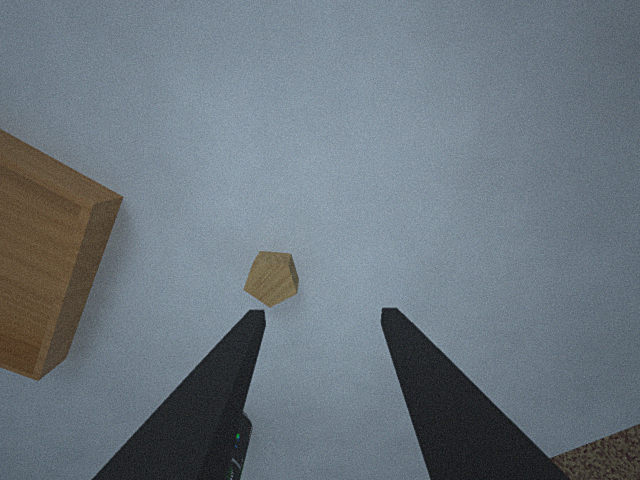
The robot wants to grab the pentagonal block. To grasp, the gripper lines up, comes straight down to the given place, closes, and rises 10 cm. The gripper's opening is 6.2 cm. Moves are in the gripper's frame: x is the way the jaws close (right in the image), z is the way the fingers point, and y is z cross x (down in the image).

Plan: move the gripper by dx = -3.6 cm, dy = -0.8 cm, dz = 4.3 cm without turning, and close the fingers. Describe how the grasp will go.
It's held firmly, and lifts cleanly.

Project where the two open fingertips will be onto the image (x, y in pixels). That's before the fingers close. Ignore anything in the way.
[226, 265] and [315, 264]

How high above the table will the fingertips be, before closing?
1.2 cm

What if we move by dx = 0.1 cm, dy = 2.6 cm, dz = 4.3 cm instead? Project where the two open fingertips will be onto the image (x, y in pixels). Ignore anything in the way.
[283, 304] and [365, 303]

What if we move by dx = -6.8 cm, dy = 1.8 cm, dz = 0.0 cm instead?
[149, 344] and [258, 342]
